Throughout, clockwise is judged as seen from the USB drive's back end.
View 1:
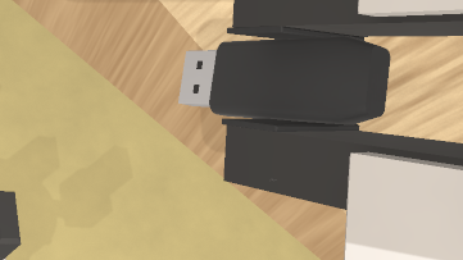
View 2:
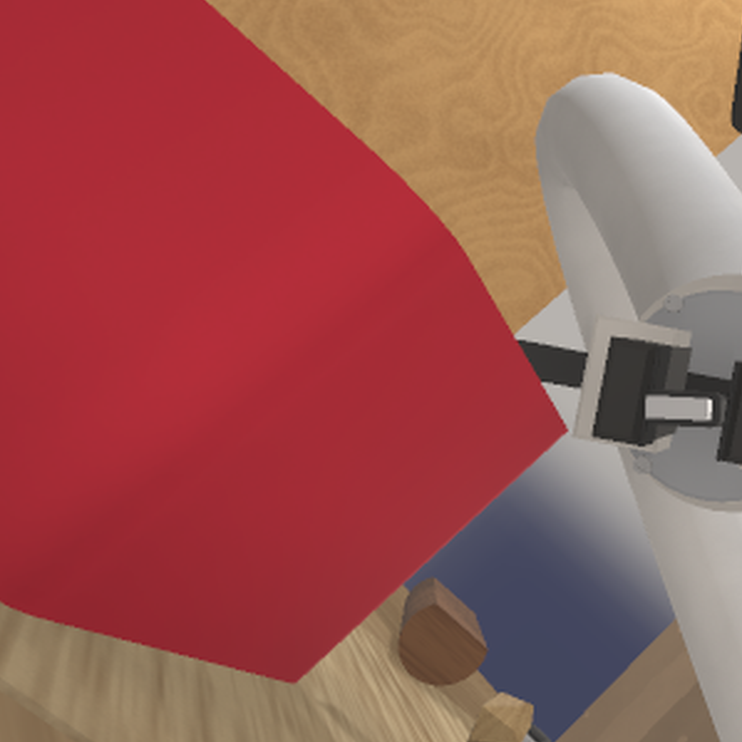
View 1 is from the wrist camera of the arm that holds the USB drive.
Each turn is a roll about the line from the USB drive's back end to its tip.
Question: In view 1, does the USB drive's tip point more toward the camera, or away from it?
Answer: away

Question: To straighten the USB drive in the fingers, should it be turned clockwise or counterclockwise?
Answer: counterclockwise
